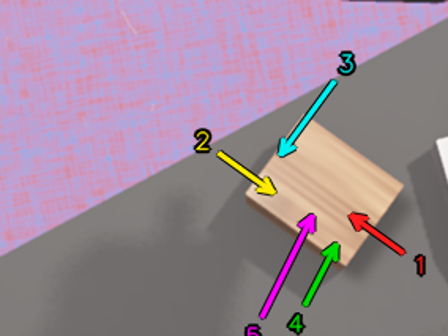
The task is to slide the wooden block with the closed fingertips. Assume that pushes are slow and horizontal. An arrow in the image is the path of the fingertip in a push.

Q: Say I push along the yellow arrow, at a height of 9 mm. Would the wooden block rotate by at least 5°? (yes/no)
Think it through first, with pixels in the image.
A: The push goes from (219, 153) to (272, 191).
In the image, it goes mostly right.
The center of mass is at (322, 194).
The push's line passes below the center of mass.
Pushing right, below the center of mass, turns it counterclockwise.
Answer: yes
